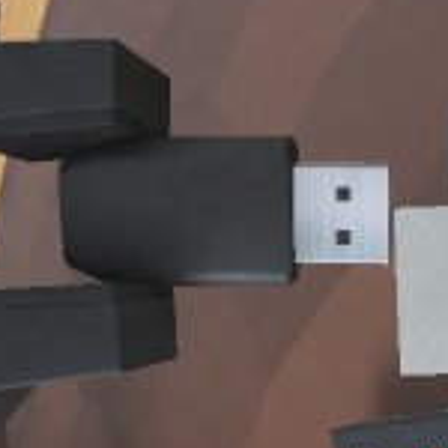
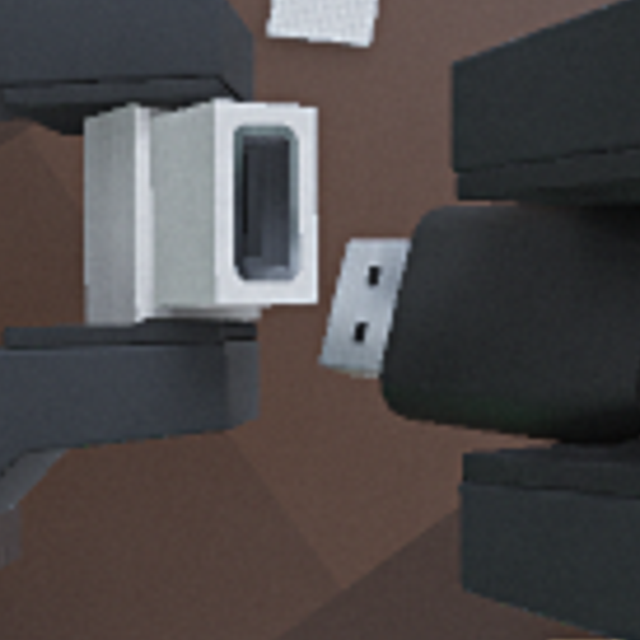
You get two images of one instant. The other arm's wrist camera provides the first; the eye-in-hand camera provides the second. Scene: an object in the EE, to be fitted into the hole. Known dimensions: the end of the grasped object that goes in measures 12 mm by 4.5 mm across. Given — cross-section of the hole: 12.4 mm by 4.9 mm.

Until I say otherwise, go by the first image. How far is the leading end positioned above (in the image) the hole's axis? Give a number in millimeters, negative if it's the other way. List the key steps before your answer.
Leading end at (391, 212), hole at (399, 291)
Gap along the axis ≈ 1.0 mm
Pushed straight in, it lands at (399, 212)
Its miss has a component of 79.5 px up in the image
Scale that way ≈ 8.41 px/mm
Offset = 79.5 / 8.41 = 9.5 mm
So: 9.5
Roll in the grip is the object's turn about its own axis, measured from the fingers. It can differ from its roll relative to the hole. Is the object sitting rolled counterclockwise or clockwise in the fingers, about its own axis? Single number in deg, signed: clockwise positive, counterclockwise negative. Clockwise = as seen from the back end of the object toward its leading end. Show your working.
Across its leading end, its midline runs from (391, 259) to (391, 164)
Square in the fingers, that would run from (390, 261) to (392, 164)
So it's rolled about 16° clockwise
So: 16
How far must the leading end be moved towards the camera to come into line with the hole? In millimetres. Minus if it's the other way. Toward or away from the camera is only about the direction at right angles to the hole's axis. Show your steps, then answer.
The first image: leading end at (391, 212), hole at (399, 291)
The second image: leading end at (351, 308), hole at (266, 202)
Let g be the gap along the axis, d the offset away from the first image's camera, and s the offset downward in the first image
s ≈ -9.5 mm
In the first image it looks 0.6 mm out along the axis: 1.0 g - 0.05 d = 0.6
In the second image it looks 6.3 mm out along the axis: 0.51 g + 0.84 d + 0.17 s = 6.3
Solving: g = 1.0 mm, d = 8.8 mm
So: 8.8
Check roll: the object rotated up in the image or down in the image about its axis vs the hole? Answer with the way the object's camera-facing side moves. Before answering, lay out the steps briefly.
Across its leading end, its midline runs from (391, 259) to (391, 164)
Matched to the hole, that would run from (390, 261) to (392, 164)
So it's rolled about 16° down in the image
So: down
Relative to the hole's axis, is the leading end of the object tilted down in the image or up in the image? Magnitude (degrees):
down, 3°
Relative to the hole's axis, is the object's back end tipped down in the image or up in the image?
up
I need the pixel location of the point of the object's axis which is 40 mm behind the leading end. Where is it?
(84, 212)
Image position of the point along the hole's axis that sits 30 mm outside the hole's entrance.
(147, 303)
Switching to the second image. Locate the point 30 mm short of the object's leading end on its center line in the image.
(565, 321)
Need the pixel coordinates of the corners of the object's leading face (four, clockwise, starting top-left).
(347, 240), (385, 254), (355, 376), (317, 365)
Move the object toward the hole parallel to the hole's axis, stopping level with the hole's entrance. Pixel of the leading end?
(345, 309)
